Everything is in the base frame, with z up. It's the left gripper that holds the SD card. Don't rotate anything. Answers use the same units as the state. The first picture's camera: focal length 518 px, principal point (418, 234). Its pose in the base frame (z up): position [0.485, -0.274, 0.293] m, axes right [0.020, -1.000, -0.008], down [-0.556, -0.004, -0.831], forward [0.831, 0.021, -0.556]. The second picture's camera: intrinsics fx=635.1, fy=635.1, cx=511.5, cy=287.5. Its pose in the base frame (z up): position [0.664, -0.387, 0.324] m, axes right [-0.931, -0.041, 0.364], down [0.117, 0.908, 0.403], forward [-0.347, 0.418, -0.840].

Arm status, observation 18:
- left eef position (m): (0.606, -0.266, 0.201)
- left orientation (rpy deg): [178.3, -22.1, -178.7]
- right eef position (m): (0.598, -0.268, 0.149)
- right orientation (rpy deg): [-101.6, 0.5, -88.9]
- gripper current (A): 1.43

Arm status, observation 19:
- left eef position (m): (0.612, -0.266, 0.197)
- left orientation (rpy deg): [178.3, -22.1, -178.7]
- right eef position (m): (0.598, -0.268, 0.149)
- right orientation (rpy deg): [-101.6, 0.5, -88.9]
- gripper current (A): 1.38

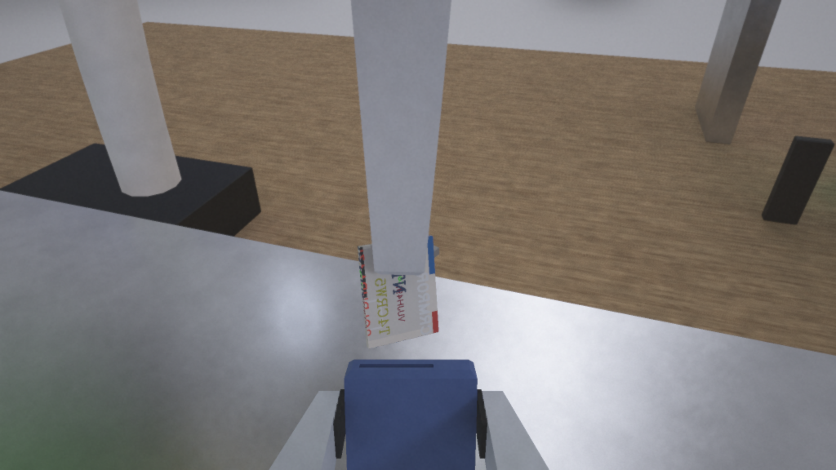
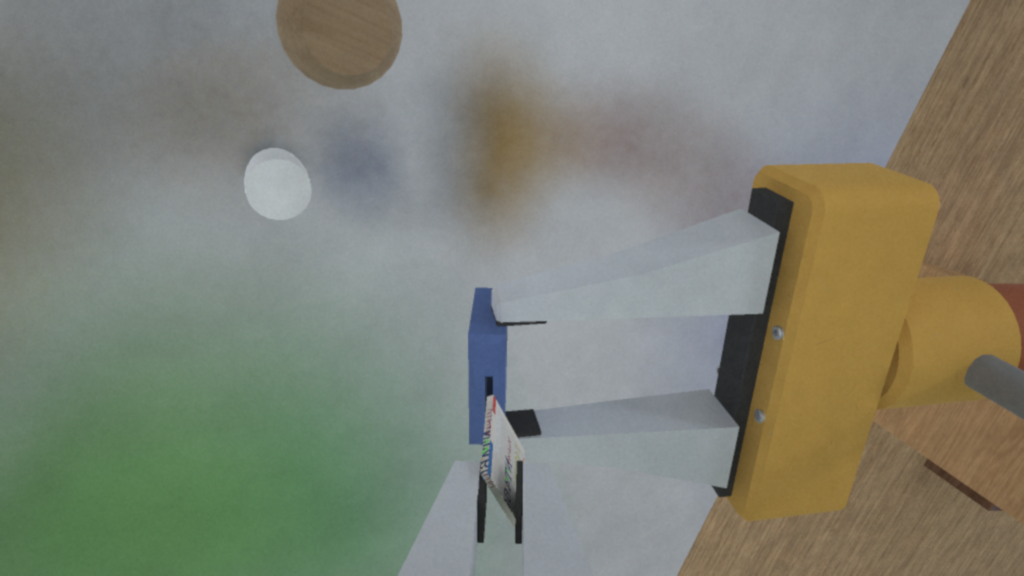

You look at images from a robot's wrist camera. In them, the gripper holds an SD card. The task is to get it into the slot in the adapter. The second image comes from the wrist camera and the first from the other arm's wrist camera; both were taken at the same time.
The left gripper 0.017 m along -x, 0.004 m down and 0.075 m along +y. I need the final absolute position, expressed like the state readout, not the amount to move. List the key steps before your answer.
Now at (0.612, -0.266, 0.197)
Move by (-0.017, 0.075, -0.004)
x: 0.612 - 0.017 = 0.595
y: -0.266 + 0.075 = -0.191
z: 0.197 - 0.004 = 0.193
Answer: (0.595, -0.191, 0.193)
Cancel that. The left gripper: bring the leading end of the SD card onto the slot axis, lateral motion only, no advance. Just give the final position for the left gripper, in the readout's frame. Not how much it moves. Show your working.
Now at (0.612, -0.266, 0.197)
Move by (0.005, 0.003, -0.002)
x: 0.612 + 0.005 = 0.617
y: -0.266 + 0.003 = -0.263
z: 0.197 - 0.002 = 0.195
Answer: (0.617, -0.263, 0.195)
